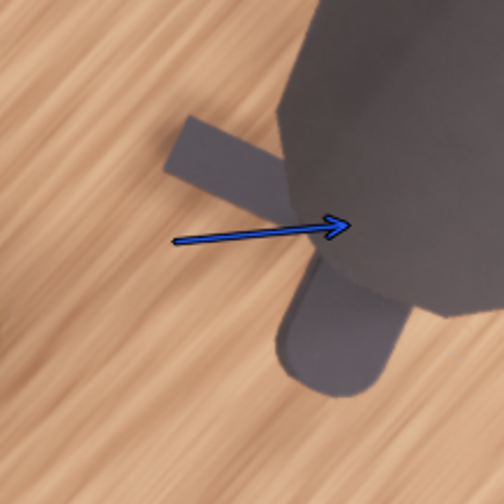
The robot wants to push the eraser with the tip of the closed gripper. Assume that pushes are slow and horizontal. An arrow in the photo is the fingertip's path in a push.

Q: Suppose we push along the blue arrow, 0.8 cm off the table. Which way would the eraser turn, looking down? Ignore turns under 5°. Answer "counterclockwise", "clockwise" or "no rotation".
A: counterclockwise
